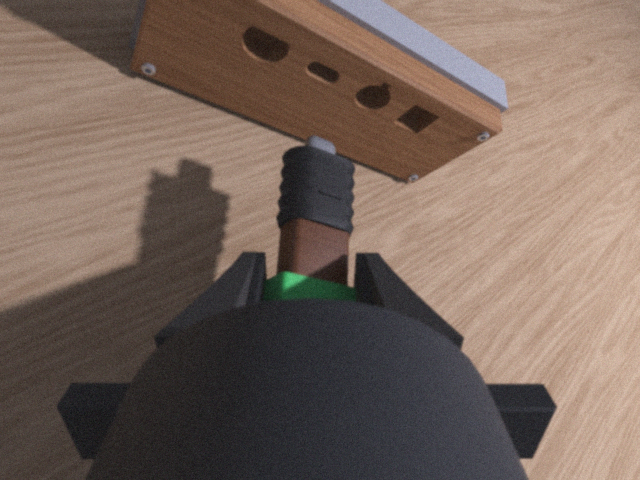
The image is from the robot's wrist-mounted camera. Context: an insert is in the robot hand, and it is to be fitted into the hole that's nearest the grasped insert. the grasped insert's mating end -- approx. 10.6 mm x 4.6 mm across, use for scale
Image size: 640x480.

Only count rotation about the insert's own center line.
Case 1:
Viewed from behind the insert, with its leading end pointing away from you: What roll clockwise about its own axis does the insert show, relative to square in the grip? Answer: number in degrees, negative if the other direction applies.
30
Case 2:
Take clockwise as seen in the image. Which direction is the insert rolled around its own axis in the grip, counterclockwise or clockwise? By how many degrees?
clockwise, 30 degrees
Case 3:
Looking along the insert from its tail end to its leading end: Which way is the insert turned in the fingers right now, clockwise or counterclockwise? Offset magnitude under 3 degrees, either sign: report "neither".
clockwise
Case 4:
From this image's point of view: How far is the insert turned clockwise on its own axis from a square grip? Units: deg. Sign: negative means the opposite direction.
30
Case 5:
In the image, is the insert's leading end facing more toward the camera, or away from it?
away
